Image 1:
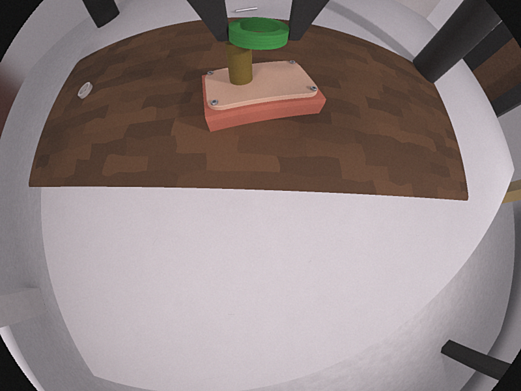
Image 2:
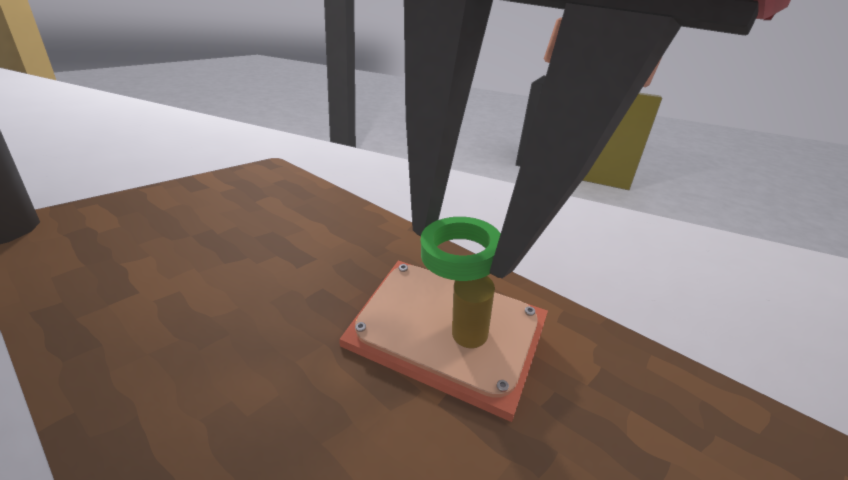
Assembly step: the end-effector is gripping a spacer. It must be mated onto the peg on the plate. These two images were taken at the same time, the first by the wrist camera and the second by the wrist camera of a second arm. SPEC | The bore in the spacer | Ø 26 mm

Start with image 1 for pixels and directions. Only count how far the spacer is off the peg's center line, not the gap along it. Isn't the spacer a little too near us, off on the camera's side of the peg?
Yes
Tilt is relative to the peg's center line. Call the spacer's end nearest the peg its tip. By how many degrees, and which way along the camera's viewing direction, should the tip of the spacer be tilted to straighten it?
5.6° toward the camera
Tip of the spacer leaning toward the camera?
No
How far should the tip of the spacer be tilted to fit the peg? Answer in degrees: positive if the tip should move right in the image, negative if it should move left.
+3.8°
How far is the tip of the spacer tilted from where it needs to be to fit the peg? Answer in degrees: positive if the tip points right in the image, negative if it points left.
-3.8°
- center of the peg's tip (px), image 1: (238, 40)
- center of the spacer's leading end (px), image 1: (258, 37)
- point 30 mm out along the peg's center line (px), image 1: (235, 2)
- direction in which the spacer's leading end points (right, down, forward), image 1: [-0.09, 0.28, 0.96]
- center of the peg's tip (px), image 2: (474, 286)
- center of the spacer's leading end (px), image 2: (460, 255)
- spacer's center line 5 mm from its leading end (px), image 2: (461, 246)
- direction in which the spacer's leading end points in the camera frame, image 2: [0.02, 0.82, 0.58]
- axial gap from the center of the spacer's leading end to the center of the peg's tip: 5 mm
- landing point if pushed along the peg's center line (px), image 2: (460, 262)
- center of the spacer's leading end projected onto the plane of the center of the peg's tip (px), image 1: (258, 44)
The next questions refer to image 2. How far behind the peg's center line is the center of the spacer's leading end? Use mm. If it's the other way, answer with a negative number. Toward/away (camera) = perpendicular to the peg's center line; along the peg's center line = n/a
15
